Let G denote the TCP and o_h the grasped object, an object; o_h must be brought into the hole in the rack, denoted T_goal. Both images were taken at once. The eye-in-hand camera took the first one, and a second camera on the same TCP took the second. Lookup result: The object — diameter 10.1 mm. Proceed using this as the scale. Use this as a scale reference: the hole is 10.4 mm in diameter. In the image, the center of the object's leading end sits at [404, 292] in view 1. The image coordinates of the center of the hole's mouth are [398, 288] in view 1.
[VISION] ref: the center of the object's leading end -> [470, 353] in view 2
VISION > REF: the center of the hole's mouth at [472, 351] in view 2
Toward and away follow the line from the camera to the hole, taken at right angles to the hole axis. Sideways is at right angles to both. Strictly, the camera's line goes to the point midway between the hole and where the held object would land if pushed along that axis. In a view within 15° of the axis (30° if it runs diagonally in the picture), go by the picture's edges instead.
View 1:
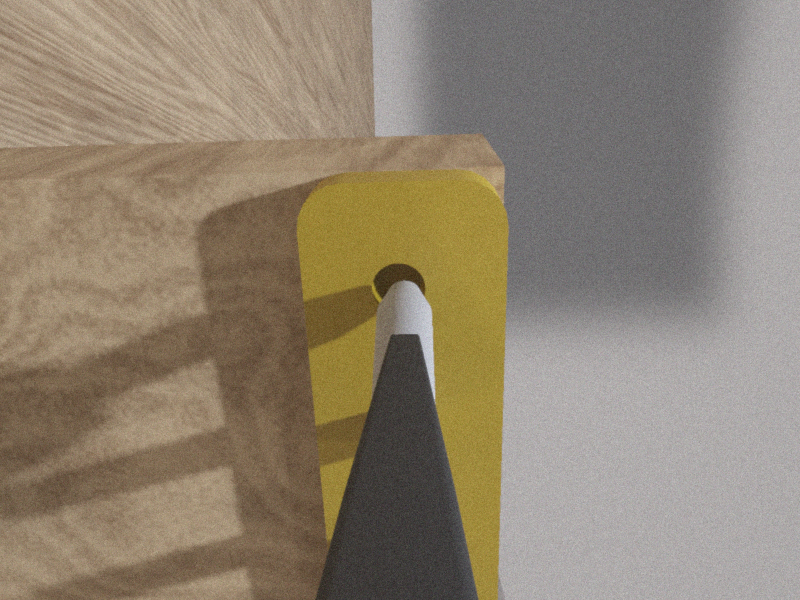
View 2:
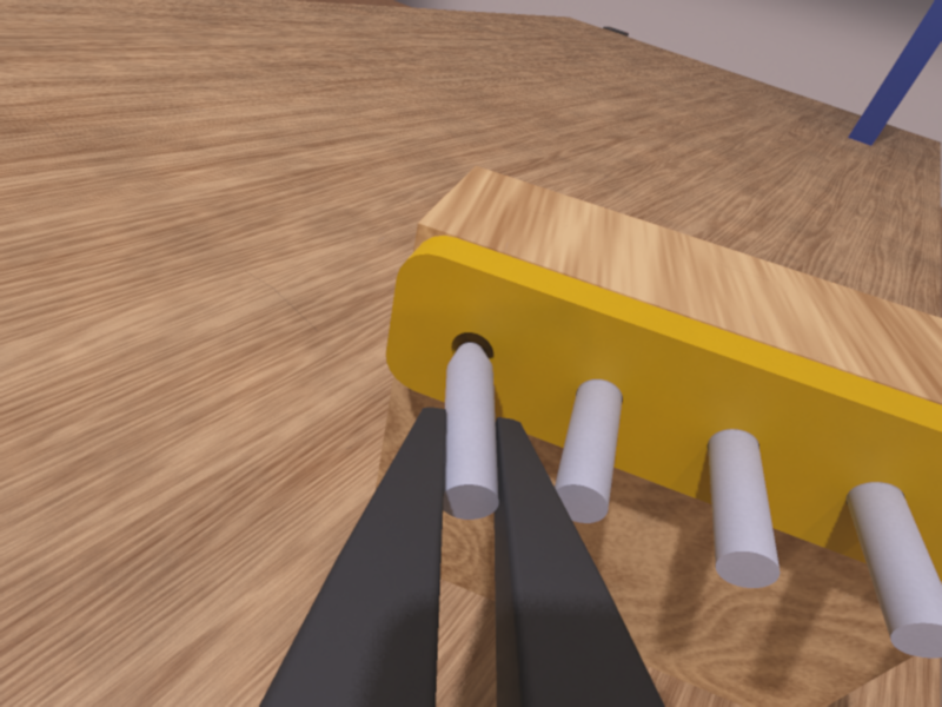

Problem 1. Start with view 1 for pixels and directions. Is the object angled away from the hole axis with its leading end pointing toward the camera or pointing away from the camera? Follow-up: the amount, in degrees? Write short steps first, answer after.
If it were straight, the object would be seen about 22° from end-on
It's seen about 39° from end-on
Its back end leans 39 - 22 = 17° away from the camera, so its leading end points toward the camera
Answer: Toward, 17°
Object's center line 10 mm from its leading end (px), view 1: [404, 328]
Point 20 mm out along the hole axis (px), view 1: [395, 332]
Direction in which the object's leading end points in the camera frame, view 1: [0.00, -0.63, 0.77]
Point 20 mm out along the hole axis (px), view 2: [443, 405]
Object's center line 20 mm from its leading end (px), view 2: [469, 416]
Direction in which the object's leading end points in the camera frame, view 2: [0.00, -0.63, 0.77]
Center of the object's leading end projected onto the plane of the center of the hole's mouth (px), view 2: [473, 347]
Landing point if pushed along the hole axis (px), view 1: [404, 288]
